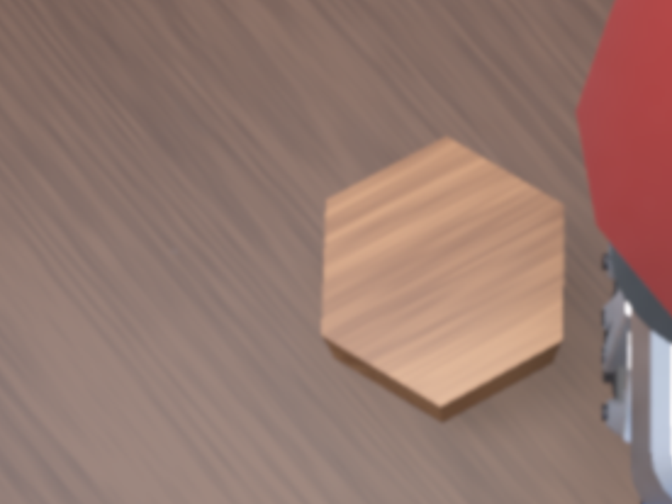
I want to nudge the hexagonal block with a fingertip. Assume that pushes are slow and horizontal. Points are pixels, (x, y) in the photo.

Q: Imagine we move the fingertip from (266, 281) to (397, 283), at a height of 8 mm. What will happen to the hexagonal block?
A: It slides along with almost no turn.
